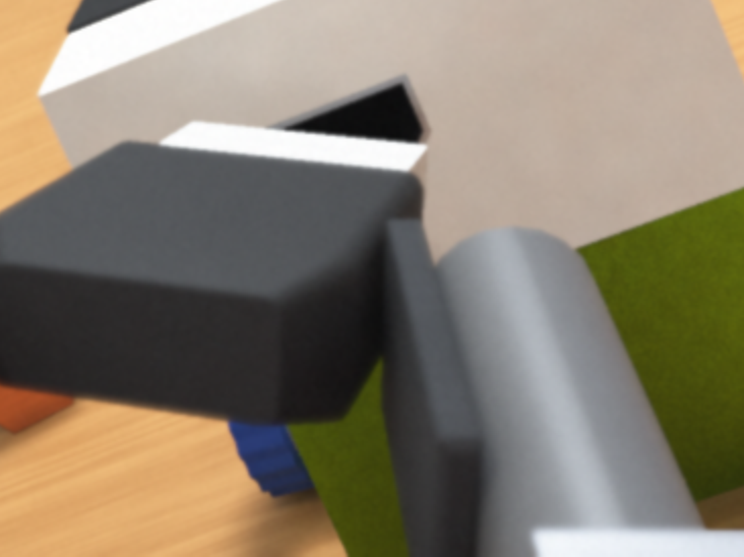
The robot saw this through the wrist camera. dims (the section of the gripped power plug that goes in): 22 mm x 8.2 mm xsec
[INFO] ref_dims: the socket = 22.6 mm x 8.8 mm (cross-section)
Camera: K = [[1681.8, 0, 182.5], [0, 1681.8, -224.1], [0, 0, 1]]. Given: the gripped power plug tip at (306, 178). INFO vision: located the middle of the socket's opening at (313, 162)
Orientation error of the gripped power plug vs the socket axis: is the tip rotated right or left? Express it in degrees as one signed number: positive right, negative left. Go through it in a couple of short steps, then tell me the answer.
Tip at (306, 178)
30 mm back along its center line: (215, 263)
If it were straight, that would be at (296, 337)
The difference has a component of 85.6 px left
At about 13.44 px/mm, that's 85.6 / 13.44 = 6.4 mm
Its back end leans asin(6.4 / 30) = 12° that way, so its tip points right
So: 12
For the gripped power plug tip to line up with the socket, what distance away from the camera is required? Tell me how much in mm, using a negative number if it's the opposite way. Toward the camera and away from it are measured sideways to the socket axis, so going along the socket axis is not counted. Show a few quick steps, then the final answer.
Tip at (306, 178), socket at (313, 162)
Gap along the axis ≈ 10.5 mm
Pushed straight in, it lands at (309, 135)
Its miss has a component of 26.7 px closer to the camera
Scale that way ≈ 9.69 px/mm
Offset = 26.7 / 9.69 = 2.8 mm
So: 2.8
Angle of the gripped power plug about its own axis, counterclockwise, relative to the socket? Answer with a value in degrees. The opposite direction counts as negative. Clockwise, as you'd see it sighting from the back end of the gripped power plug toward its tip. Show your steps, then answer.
Across its tip, its midline runs from (192, 165) to (426, 191)
Matched to the socket, that would run from (200, 215) to (417, 139)
So it's rolled about 24° clockwise
So: -24
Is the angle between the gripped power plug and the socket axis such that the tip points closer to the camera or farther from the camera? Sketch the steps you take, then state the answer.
Tip at (306, 178)
30 mm back along its center line: (215, 263)
If it were straight, that would be at (296, 337)
The difference has a component of 60.2 px closer to the camera
At about 12.55 px/mm, that's 60.2 / 12.55 = 4.8 mm
Its back end leans asin(4.8 / 30) = 9° that way, so its tip points farther from the camera
So: Farther
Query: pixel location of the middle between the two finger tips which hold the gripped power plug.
(182, 312)
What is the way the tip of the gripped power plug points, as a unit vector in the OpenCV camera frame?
[0.30, 0.02, 0.95]
